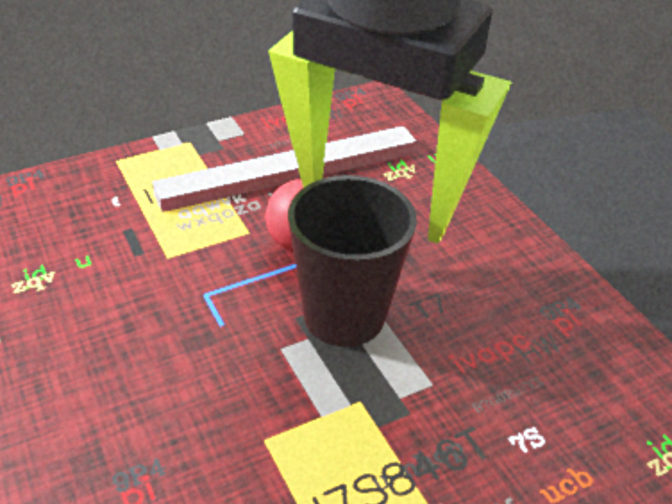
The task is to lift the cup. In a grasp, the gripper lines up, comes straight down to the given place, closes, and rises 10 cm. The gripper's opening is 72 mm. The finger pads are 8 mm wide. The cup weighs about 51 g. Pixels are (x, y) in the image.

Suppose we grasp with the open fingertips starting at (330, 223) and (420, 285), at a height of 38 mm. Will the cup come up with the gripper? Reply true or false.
true
